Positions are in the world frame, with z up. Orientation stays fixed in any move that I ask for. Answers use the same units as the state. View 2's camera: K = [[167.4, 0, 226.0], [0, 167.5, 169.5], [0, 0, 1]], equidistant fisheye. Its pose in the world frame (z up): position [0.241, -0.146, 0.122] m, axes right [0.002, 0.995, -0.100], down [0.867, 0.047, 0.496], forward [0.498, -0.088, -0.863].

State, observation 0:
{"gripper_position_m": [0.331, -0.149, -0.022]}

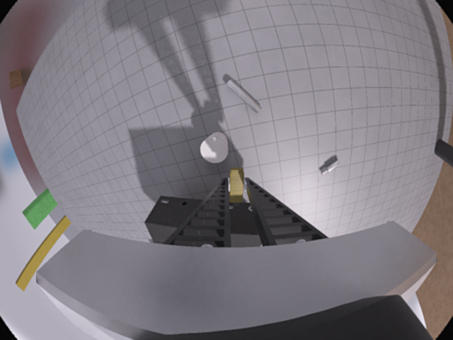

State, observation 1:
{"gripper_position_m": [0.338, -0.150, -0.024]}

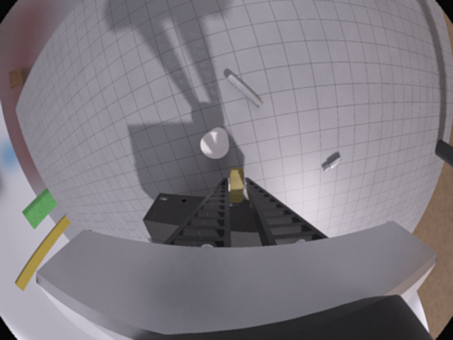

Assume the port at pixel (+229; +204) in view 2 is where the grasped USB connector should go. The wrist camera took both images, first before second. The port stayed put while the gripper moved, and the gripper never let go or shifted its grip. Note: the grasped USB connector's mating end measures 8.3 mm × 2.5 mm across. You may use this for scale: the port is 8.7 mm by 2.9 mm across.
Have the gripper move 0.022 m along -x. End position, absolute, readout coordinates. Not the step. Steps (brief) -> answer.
Now at [0.338, -0.150, -0.024]
Move by [-0.022, 0.000, 0.000]
x: 0.338 - 0.022 = 0.316
y: -0.150 + 0.000 = -0.150
z: -0.024 + 0.000 = -0.024
=> [0.316, -0.150, -0.024]

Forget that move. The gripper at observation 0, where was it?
[0.331, -0.149, -0.022]
